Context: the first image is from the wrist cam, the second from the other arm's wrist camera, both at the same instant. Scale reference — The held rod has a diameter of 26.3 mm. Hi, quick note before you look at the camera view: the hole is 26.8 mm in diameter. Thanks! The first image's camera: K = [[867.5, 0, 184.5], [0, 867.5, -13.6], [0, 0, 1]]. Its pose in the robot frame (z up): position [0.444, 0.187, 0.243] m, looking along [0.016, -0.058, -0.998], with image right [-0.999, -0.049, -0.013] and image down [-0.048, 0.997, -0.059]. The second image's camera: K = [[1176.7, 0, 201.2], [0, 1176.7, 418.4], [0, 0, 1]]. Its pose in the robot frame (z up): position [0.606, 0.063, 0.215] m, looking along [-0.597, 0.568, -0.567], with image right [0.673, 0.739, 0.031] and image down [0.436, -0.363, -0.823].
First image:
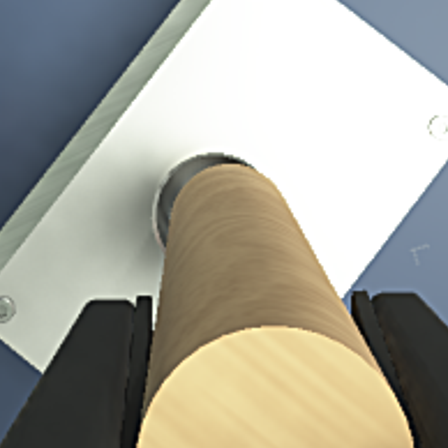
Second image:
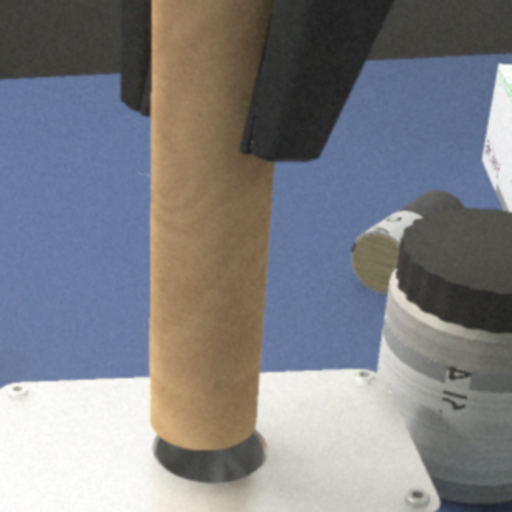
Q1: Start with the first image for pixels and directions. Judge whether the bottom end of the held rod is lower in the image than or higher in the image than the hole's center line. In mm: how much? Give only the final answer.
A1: 0.5 mm lower
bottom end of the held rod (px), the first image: (230, 225)
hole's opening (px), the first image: (215, 216)
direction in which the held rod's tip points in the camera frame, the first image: [0.01, 0.06, 1.00]
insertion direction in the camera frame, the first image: [0.01, 0.06, 1.00]
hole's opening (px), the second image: (210, 447)
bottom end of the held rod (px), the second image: (203, 418)
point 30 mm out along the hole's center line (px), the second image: (214, 342)
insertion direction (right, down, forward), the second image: [-0.03, 0.82, 0.57]
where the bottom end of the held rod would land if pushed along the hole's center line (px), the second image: (202, 441)
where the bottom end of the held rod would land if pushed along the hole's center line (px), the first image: (229, 218)
